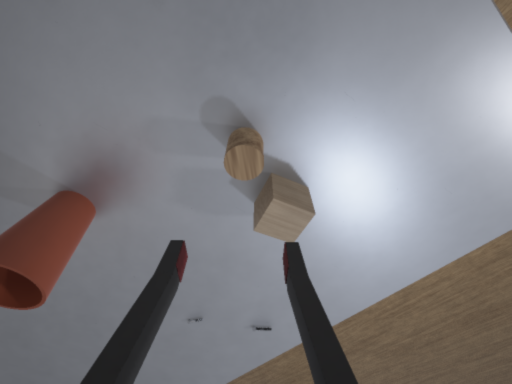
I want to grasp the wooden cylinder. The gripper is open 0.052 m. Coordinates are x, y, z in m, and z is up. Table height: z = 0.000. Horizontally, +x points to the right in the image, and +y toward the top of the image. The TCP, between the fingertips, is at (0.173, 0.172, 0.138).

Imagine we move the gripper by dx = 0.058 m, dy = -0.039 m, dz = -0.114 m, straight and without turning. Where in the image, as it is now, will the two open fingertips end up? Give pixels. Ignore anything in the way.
(278, 188) and (331, 189)

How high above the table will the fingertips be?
0.024 m

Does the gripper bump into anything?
Yes.

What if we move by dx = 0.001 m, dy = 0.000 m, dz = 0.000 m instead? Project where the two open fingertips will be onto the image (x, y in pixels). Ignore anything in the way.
(187, 248) and (284, 250)

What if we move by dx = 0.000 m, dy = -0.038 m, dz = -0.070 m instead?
(211, 216) and (274, 217)

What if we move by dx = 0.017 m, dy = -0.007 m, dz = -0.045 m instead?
(227, 206) and (303, 207)

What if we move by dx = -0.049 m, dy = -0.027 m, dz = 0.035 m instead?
(79, 341) and (185, 343)
